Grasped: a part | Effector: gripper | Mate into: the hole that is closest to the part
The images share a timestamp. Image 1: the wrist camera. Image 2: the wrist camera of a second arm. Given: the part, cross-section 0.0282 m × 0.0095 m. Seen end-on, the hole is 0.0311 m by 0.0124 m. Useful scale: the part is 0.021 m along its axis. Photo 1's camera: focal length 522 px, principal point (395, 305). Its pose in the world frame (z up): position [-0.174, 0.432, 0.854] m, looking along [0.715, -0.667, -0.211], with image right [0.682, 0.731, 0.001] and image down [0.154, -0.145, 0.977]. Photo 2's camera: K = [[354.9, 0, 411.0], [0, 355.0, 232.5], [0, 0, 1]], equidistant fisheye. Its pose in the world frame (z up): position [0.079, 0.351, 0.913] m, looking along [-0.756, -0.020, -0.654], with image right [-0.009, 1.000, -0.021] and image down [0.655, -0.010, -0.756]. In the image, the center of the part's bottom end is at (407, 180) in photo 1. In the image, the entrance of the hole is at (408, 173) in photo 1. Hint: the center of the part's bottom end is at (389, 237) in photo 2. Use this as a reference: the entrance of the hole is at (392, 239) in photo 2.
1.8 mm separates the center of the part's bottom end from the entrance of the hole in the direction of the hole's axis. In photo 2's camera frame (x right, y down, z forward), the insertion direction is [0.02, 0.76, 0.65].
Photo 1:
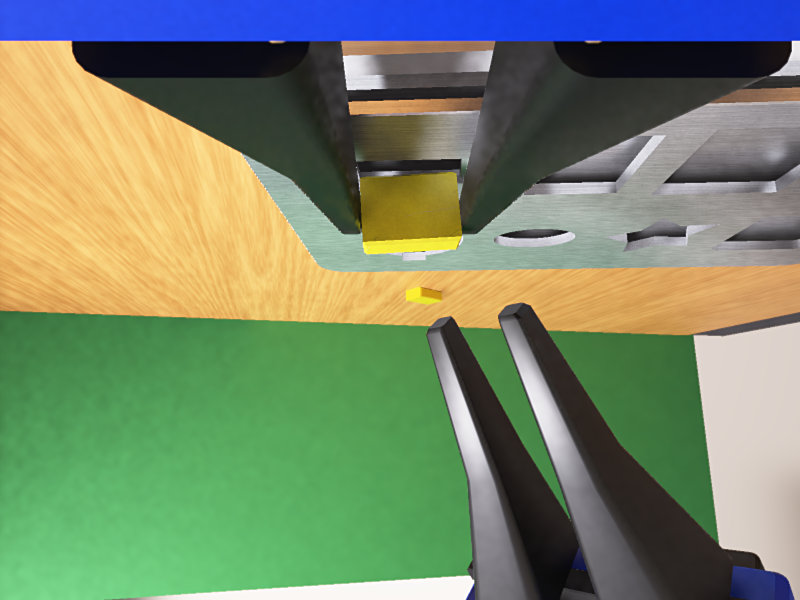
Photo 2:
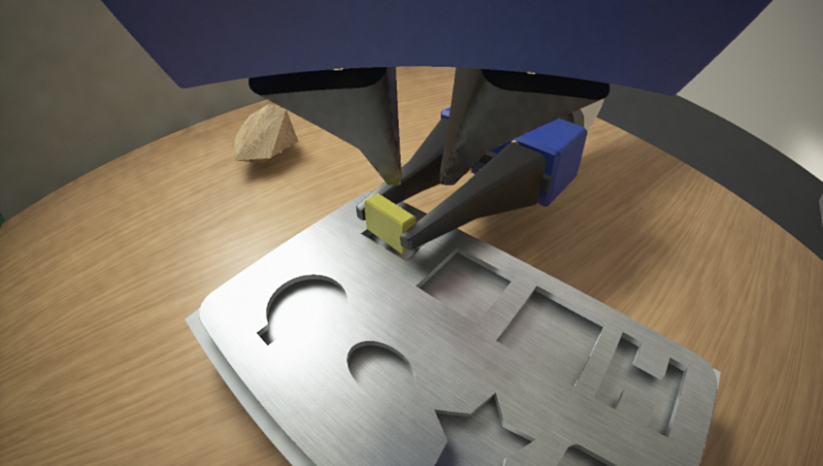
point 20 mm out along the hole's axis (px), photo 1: (409, 236)
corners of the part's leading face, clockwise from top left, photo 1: (362, 176), (452, 171), (450, 183), (364, 188)
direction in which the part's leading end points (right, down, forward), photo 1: [-0.06, -0.98, 0.21]
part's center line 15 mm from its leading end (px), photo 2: (389, 216)
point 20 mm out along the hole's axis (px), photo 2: (389, 210)
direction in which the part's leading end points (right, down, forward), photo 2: [-0.02, 0.73, 0.68]
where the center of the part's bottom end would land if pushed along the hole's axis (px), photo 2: (390, 240)
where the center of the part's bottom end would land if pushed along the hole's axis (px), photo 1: (407, 174)

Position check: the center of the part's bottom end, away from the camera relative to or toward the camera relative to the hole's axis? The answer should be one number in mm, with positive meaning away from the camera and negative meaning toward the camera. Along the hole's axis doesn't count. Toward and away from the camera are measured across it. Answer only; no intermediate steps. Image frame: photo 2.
0

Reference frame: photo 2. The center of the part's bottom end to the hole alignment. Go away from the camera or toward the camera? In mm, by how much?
0 mm

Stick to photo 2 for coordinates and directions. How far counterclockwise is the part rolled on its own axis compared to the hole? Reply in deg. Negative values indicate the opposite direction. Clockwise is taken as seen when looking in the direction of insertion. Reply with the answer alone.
-3

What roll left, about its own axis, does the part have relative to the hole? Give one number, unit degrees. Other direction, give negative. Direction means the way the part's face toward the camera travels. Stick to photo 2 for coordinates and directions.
3

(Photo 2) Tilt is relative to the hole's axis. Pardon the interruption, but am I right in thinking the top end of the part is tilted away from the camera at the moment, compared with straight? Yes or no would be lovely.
No

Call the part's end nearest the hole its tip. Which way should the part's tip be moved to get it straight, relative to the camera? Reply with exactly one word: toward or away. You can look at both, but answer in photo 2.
toward
